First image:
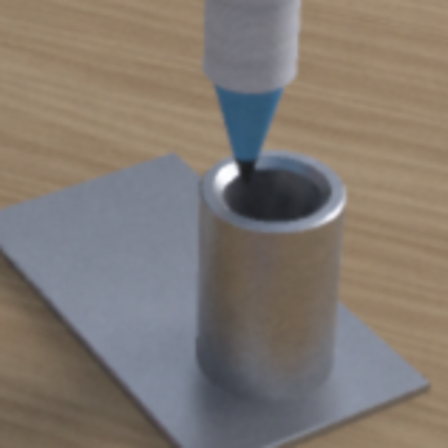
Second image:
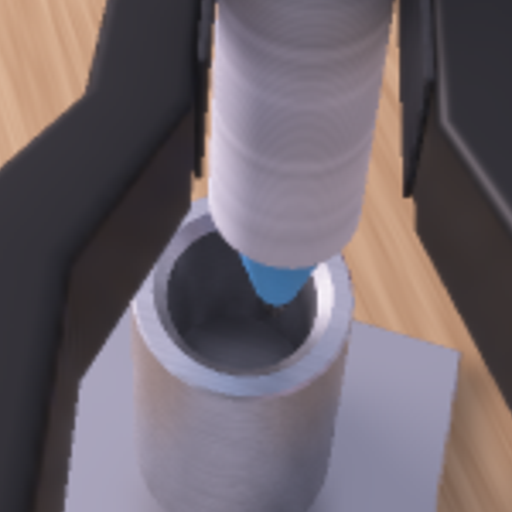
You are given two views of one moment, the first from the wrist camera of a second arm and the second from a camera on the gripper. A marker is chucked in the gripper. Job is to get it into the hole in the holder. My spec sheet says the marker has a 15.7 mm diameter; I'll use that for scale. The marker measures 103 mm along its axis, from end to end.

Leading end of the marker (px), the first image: (245,180)
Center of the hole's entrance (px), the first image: (272,188)
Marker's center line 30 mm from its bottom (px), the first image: (251,33)
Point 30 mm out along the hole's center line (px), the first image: (279,41)
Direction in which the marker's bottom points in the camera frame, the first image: [0.03, 0.85, 0.53]
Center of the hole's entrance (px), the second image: (242,288)
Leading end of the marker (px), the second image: (273,311)
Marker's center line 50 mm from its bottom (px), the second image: (301,35)
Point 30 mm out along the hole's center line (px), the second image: (253,139)
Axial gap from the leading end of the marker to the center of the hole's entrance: 1.8 mm
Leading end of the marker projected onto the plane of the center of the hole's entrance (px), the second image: (272,319)
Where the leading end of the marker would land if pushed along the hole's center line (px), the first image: (244,188)
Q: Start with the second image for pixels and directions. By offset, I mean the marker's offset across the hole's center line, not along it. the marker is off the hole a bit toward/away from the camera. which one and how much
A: toward, 3.1 mm
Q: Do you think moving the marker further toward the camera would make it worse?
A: Yes
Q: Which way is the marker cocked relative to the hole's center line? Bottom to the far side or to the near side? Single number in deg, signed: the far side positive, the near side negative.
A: 0
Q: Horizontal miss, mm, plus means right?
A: 3.7 mm
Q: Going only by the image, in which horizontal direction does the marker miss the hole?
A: Rightward
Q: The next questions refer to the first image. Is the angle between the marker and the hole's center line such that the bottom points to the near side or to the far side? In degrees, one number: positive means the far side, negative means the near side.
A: 0
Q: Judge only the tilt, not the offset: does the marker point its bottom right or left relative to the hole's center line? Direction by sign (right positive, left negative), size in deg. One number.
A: 0
